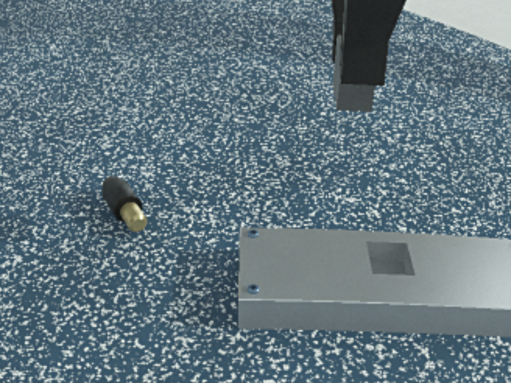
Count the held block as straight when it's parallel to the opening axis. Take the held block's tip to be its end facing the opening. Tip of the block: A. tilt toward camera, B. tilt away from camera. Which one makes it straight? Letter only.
A
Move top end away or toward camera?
away
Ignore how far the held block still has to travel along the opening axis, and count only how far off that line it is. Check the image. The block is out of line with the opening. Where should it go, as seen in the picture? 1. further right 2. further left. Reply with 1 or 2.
1
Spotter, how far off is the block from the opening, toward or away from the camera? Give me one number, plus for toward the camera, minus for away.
-16.1 mm
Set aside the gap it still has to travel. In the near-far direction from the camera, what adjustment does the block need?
Move it nearer the camera.
